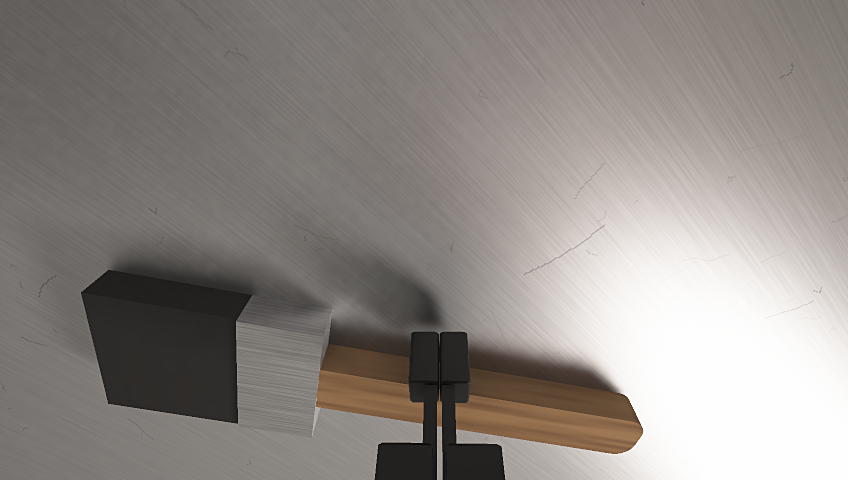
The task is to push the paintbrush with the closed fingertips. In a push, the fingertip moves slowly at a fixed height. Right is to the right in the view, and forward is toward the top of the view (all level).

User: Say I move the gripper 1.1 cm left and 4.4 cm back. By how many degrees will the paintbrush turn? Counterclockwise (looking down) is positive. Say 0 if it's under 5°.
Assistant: -26

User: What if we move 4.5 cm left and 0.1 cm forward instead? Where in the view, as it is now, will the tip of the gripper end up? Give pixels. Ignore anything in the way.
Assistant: (298, 336)
